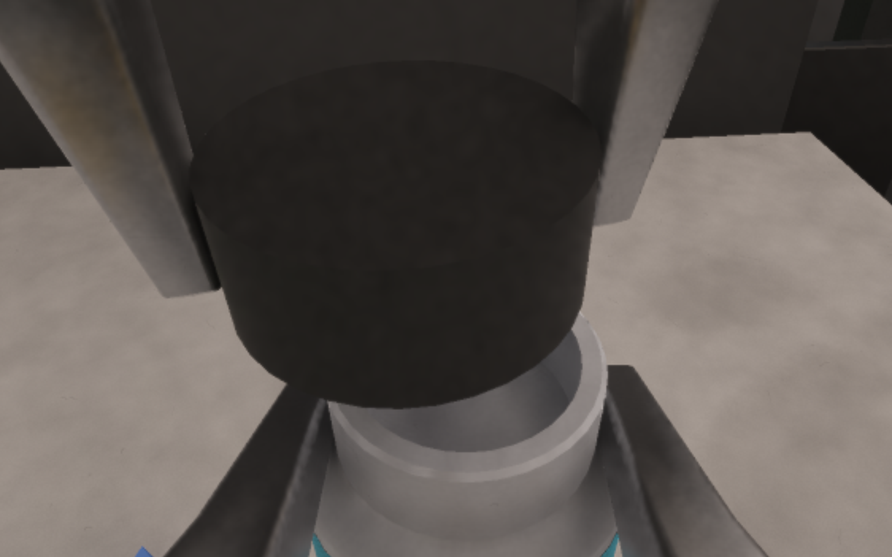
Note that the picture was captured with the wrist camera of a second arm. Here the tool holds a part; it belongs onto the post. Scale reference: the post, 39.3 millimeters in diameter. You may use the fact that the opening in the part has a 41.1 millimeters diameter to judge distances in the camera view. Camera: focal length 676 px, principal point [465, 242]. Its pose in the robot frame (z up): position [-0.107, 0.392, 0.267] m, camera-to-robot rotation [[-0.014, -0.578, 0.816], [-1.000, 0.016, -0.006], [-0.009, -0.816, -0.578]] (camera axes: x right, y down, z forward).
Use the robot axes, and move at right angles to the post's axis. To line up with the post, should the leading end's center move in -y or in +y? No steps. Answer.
-y

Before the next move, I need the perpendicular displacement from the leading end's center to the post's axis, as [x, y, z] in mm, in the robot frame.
[-2.1, -7.3, -0.2]

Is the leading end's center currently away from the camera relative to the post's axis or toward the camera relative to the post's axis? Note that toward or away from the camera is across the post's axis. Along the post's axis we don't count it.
away

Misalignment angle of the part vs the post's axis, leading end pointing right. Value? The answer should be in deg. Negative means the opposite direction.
+1

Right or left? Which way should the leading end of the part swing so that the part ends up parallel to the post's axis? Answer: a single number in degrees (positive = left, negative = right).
+1

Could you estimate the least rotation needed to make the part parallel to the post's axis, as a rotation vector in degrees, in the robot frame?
[1, 0, 0]

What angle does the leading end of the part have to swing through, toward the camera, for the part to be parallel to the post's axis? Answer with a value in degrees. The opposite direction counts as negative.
0

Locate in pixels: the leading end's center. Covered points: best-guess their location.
[409, 270]

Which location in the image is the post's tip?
[465, 353]

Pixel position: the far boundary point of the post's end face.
[459, 267]

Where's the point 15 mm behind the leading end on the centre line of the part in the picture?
[401, 171]

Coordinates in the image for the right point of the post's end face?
[599, 348]

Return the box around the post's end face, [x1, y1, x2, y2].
[329, 267, 602, 471]

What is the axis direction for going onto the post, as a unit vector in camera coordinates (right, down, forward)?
[0.00, 0.79, 0.61]

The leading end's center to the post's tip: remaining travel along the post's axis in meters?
0.013 m

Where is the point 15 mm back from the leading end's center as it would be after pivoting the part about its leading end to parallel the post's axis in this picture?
[403, 171]

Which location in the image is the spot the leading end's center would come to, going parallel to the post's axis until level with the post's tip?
[414, 342]
